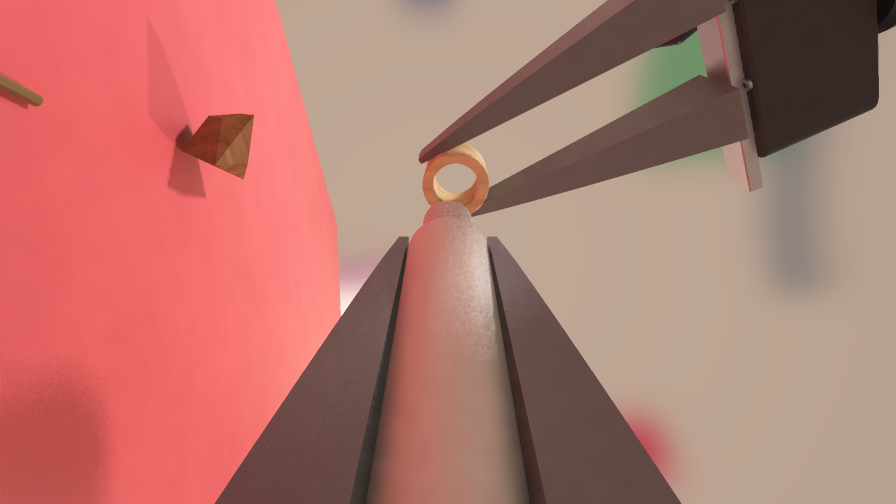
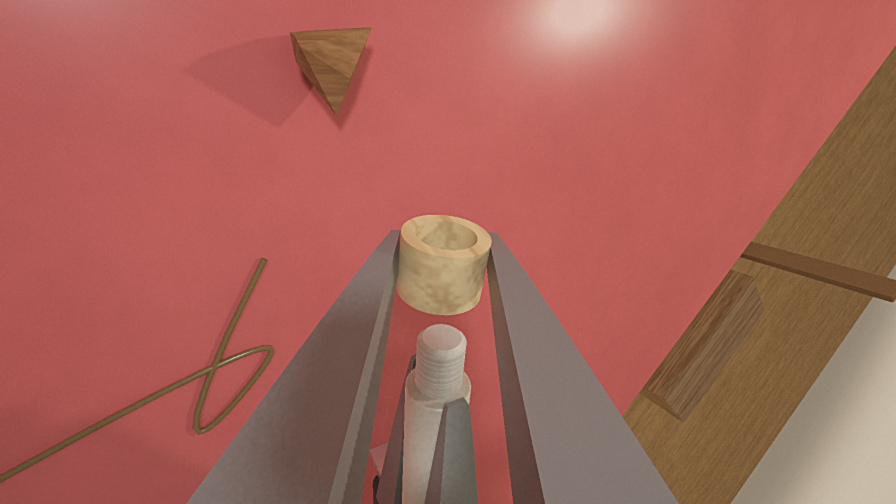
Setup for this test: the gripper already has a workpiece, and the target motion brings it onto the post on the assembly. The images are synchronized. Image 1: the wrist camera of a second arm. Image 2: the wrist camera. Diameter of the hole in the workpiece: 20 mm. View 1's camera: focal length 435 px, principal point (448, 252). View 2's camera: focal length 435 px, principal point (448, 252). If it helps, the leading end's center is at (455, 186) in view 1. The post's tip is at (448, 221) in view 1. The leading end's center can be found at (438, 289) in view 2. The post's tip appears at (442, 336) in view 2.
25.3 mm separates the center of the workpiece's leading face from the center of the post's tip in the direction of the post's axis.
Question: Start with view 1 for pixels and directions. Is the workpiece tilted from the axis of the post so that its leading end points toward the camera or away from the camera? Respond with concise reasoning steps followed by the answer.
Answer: Leading end at (455, 186)
20 mm back along its center line: (456, 173)
If it were straight, that would be at (455, 171)
The difference has a component of 2.3 px away from the camera
At about 2.03 px/mm, that's 2.3 / 2.03 = 1.1 mm
Its rear end leans asin(1.1 / 20) = 3° that way, so its leading end points toward the camera
Answer: Toward
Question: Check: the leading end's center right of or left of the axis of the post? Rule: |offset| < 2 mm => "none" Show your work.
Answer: Leading end at (455, 186), post at (448, 221)
Gap along the axis ≈ 25.3 mm
Pushed straight on, it lands at (456, 210)
Its miss has a component of 8.9 px right
Scale that way ≈ 2.6 px/mm
Offset = 8.9 / 2.6 = 3.4 mm
Answer: Right
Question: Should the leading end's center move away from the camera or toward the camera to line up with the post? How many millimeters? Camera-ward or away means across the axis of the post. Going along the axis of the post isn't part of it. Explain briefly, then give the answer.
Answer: View 1: leading end at (455, 186), post at (448, 221)
View 2: leading end at (438, 289), post at (442, 336)
Let g be the gap along the axis, d the offset away from view 1's camera, and s the offset to the right in view 1
s ≈ 3.4 mm
In view 1 it looks 15.2 mm out along the axis: 0.43 g - 0.9 d + 0.02 s = 15.2
In view 2 it looks 15.7 mm out along the axis: 0.76 g + 0.32 d - 0.57 s = 15.7
Solving: g = 25.2 mm, d = -4.8 mm
Answer: Away, 4.8 mm
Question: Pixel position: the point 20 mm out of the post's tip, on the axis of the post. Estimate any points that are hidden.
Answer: (448, 201)
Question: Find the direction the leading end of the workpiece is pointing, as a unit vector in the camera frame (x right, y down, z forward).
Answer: [-0.03, 0.44, -0.90]
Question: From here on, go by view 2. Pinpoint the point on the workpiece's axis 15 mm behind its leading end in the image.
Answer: (444, 251)
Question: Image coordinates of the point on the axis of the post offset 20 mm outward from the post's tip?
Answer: (445, 293)
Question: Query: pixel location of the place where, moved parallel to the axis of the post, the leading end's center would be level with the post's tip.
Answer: (434, 345)
